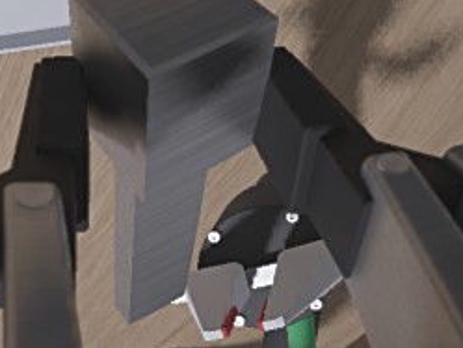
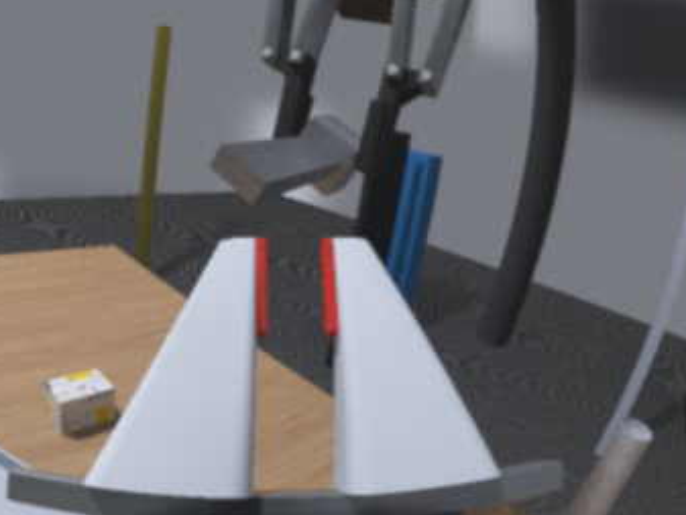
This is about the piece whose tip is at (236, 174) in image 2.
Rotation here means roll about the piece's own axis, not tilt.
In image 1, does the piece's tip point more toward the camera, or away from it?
away
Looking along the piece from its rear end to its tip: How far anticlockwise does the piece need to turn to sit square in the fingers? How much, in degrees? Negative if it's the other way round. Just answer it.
-26
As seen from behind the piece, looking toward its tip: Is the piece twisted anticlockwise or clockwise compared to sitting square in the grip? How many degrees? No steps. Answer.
anticlockwise, 26°
